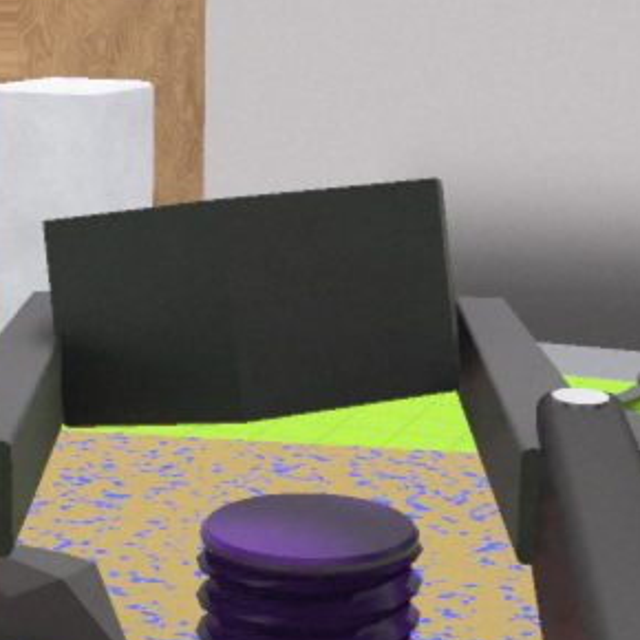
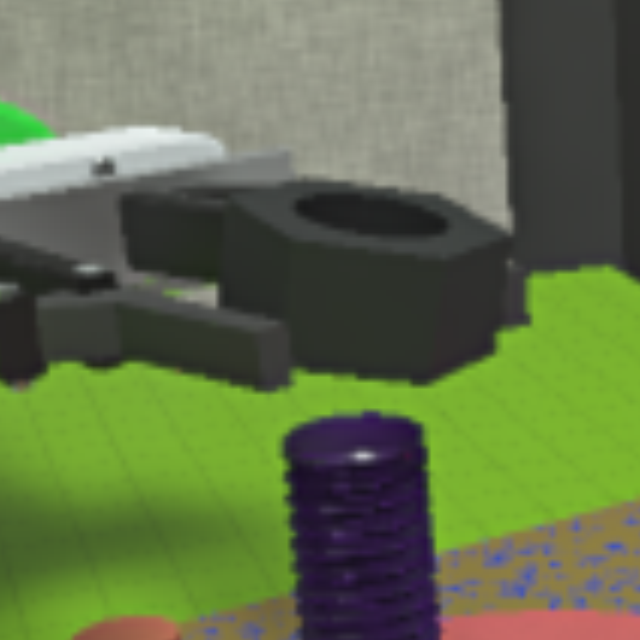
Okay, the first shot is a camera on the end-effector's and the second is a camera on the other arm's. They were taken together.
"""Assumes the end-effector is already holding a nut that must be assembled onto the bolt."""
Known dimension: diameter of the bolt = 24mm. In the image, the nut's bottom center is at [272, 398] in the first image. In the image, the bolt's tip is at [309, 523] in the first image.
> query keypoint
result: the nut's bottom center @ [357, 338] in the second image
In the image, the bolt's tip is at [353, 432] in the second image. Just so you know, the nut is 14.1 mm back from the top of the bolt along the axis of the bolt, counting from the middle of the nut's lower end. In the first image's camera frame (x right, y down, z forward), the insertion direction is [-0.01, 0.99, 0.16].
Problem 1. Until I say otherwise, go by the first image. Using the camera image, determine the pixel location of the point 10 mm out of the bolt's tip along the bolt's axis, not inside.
[311, 431]

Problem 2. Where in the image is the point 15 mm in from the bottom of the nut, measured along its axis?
[257, 252]

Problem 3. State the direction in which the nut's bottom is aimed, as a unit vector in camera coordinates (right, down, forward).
[0.11, 0.99, 0.01]

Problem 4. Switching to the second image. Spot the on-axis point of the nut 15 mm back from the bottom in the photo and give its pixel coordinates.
[368, 248]

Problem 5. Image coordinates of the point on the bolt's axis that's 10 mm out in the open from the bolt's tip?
[348, 372]

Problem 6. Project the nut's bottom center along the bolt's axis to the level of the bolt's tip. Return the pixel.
[364, 423]

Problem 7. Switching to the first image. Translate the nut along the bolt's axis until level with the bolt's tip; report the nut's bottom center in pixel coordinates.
[270, 531]

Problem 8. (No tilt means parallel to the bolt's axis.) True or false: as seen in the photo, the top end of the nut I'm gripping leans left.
True

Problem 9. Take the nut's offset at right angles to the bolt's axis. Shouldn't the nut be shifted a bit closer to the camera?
No

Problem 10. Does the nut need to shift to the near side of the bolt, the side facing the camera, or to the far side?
far

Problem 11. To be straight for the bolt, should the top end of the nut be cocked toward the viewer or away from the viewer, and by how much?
Toward the viewer, 9°

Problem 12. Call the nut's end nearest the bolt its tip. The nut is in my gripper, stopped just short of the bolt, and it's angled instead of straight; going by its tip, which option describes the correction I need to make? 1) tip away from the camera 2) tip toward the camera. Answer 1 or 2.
1

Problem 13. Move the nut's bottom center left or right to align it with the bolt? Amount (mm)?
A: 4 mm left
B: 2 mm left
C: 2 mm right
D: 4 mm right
D

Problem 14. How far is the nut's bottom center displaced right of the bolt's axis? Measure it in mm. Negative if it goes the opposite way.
-4

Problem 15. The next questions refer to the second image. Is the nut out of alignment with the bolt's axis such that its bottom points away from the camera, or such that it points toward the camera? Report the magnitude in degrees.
4° away

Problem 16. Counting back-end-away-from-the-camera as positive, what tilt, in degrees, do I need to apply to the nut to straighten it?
4 degrees
